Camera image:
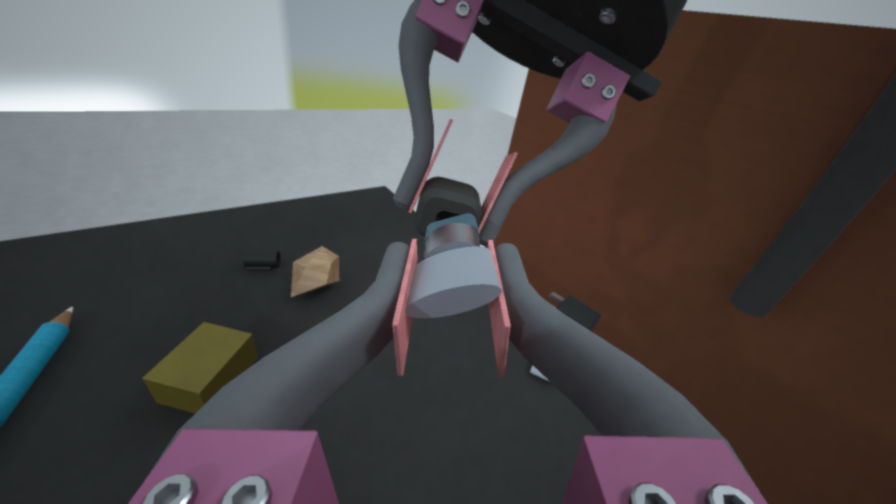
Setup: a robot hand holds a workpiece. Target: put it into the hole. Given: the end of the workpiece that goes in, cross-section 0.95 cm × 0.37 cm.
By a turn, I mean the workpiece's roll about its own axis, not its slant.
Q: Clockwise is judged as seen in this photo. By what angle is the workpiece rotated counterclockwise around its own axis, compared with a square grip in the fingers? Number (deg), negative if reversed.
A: 16
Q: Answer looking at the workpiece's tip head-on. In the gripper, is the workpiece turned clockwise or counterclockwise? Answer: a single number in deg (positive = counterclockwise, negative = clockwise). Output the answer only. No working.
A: -16
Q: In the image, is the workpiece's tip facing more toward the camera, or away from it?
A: away
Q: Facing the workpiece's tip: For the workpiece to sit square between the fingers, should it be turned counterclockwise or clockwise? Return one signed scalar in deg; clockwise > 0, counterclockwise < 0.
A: -16
